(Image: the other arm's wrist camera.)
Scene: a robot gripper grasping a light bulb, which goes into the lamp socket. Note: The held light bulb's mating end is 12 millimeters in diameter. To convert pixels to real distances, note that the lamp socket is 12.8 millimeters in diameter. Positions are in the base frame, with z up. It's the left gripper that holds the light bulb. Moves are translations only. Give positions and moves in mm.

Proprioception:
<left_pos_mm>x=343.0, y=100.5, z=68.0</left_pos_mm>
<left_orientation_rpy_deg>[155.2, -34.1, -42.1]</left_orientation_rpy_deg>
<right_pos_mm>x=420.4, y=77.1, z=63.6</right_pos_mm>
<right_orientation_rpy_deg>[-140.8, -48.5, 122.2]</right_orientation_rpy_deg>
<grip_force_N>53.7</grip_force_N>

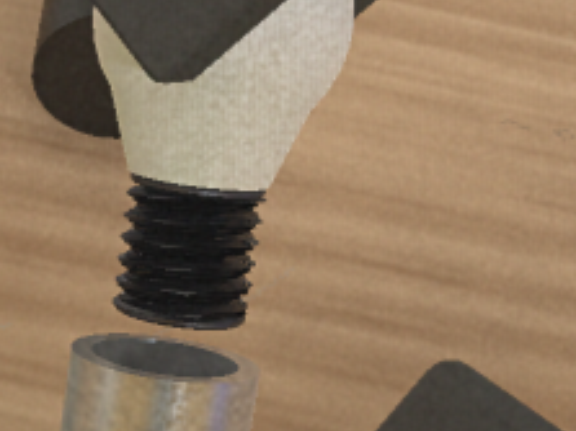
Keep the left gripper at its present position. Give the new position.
x=343.0, y=100.5, z=68.0

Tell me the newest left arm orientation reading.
[155.2, -34.1, -42.1]
